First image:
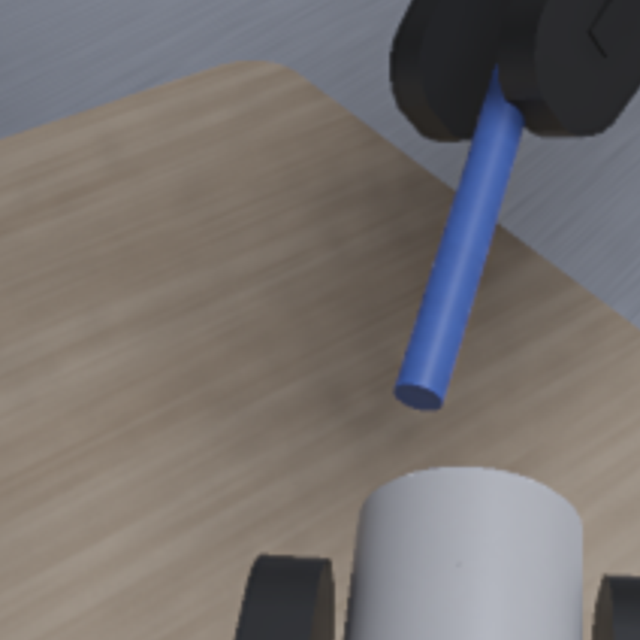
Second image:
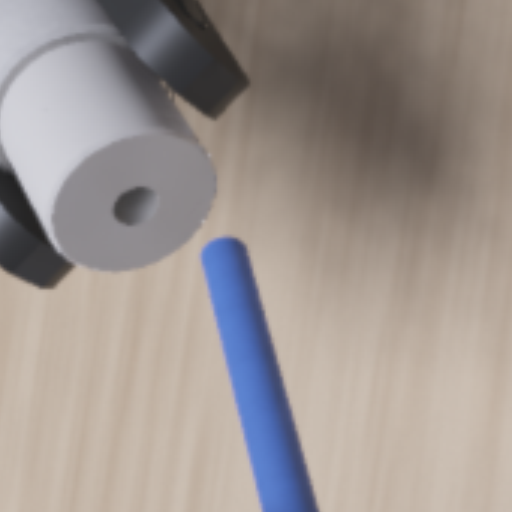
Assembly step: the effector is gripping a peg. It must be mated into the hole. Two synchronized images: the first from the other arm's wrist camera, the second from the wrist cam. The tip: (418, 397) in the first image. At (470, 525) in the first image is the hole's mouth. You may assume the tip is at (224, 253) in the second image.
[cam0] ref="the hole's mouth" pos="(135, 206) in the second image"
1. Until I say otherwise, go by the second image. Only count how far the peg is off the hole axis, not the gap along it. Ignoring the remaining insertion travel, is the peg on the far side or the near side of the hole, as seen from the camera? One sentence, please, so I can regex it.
It is on the near side.
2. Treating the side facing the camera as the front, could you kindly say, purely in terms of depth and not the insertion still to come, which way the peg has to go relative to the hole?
Toward the back
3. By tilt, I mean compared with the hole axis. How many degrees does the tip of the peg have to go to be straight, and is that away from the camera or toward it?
4°, toward the camera
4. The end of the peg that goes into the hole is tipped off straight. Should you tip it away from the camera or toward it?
toward
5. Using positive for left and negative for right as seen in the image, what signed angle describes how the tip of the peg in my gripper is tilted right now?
-13°
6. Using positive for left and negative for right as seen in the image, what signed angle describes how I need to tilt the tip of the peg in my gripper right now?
13°
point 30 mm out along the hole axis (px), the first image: (487, 239)
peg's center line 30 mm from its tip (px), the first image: (502, 121)
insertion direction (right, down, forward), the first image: [-0.05, 0.86, -0.51]
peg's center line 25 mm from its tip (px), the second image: (283, 483)
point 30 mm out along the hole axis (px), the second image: (269, 435)
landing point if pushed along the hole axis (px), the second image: (172, 171)
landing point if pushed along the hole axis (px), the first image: (406, 523)
